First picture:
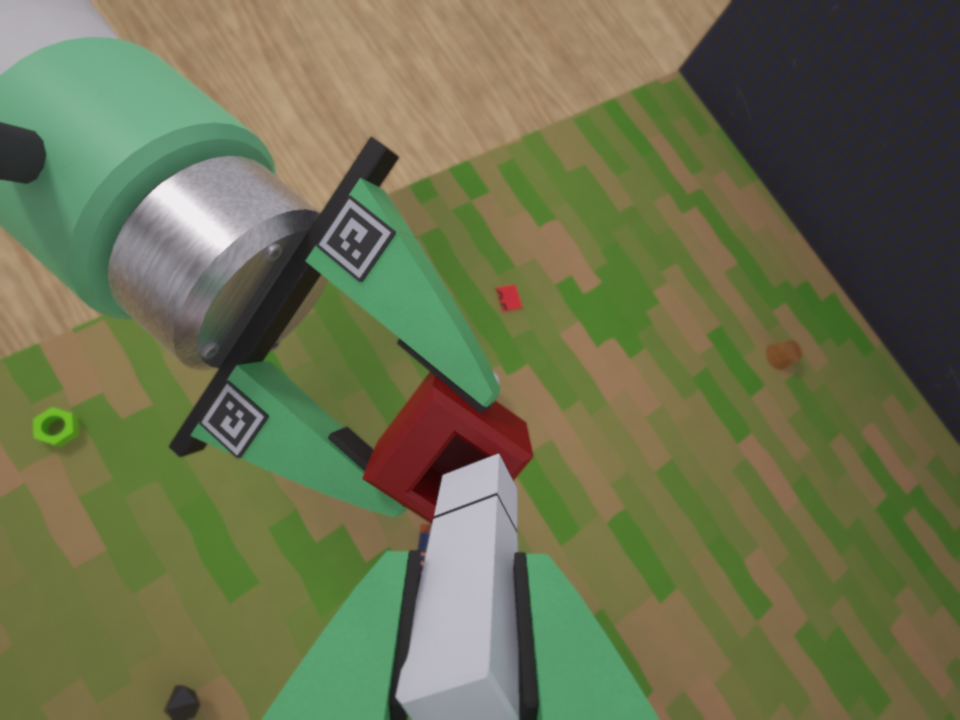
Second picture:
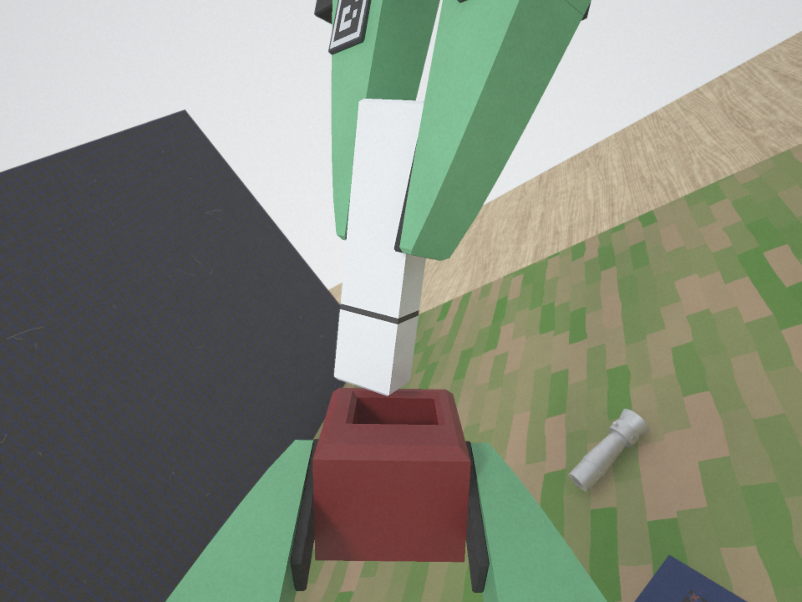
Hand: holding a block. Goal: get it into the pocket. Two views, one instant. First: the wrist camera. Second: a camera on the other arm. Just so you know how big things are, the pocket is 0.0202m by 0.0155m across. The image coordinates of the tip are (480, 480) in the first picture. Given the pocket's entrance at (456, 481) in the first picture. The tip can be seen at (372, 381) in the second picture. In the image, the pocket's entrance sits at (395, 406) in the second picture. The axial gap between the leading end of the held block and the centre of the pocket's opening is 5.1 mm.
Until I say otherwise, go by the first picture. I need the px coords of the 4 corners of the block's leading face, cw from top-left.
(447, 475), (497, 455), (512, 485), (463, 504)

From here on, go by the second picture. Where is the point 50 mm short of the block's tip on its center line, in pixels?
(394, 177)

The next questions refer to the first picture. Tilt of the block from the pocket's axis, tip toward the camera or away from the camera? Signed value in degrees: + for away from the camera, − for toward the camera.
-5

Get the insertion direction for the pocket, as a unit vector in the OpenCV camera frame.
[0.00, -0.27, 0.96]

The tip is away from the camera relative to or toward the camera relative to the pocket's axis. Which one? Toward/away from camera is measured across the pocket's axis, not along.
toward

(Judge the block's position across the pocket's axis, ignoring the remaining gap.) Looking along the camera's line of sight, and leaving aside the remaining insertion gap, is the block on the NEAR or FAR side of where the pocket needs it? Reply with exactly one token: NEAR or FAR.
NEAR

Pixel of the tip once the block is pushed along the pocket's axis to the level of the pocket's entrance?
(479, 471)

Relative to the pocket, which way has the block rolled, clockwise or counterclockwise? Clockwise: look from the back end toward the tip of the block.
clockwise

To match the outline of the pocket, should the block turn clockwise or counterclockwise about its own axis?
counterclockwise

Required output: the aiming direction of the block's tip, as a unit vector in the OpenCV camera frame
[0.05, -0.34, 0.94]

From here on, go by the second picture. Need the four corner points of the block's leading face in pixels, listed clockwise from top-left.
(338, 379), (358, 368), (405, 383), (387, 396)

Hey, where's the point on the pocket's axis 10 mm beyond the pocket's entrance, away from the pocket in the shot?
(396, 368)

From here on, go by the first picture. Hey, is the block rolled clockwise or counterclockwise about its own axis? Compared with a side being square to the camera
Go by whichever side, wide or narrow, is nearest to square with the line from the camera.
counterclockwise

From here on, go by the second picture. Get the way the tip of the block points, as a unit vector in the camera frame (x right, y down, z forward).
[-0.12, 0.96, 0.24]

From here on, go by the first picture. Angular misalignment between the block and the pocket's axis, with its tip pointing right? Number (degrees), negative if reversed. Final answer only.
3

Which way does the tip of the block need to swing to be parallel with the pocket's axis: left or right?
left

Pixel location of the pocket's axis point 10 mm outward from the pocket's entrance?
(455, 499)

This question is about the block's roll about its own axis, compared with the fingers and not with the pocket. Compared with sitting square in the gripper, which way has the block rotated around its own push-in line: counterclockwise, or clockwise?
It has rotated counterclockwise, by 27 degrees.

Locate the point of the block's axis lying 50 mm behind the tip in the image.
(465, 631)

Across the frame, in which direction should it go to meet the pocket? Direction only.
left

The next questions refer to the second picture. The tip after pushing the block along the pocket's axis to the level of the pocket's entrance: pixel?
(371, 400)
